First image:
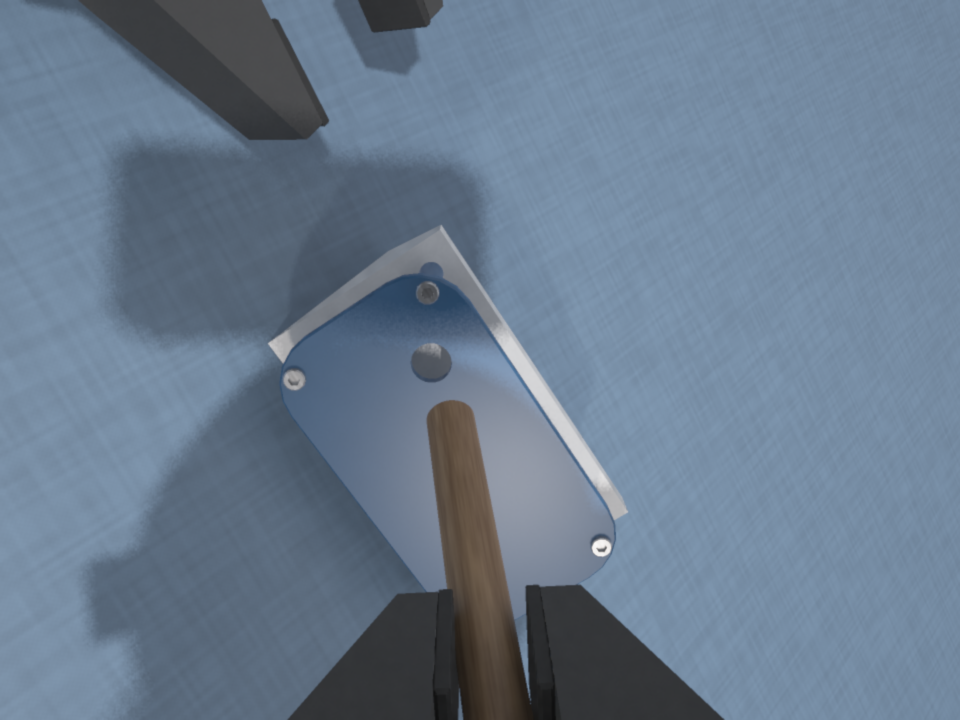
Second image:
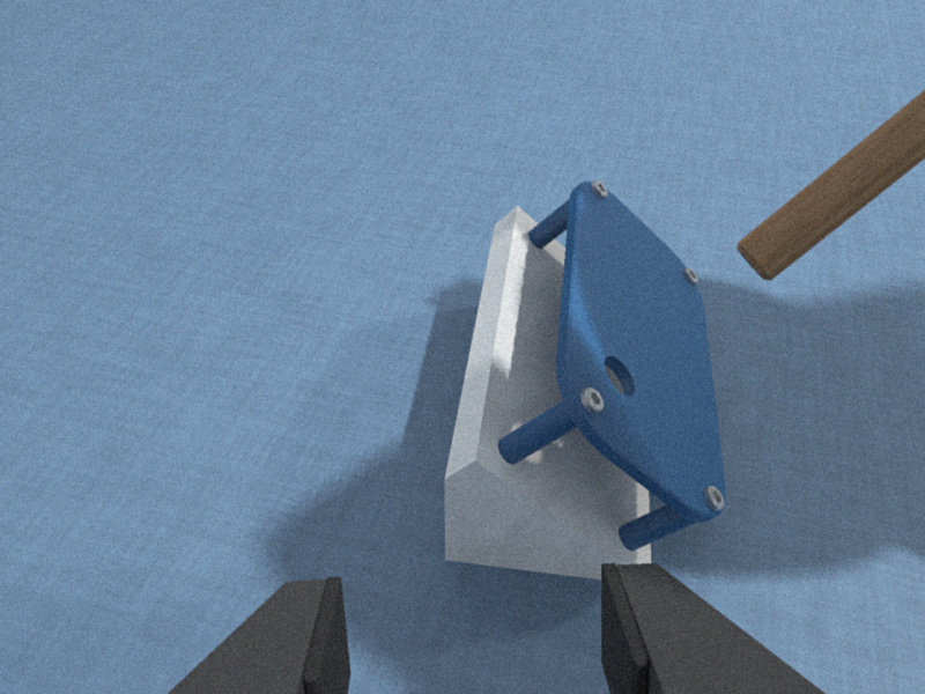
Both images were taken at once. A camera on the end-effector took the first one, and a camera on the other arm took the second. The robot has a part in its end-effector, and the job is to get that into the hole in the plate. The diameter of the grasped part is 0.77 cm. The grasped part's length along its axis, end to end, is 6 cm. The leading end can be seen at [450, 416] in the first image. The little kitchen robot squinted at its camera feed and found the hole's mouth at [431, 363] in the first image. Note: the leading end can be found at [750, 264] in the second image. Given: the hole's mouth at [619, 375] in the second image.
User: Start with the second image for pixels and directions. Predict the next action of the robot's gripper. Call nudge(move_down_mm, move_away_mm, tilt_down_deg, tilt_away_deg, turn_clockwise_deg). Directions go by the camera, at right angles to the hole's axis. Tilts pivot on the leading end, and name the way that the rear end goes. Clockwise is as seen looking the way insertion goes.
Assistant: nudge(4.1, 0.0, 7, -19, 0)
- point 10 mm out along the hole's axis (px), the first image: [429, 379]
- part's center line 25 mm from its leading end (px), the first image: [468, 532]
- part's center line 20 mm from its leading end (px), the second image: [862, 174]
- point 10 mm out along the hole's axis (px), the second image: [666, 347]
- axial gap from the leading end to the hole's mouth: 29 mm
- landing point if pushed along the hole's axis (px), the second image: [606, 355]
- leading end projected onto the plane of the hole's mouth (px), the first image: [452, 363]
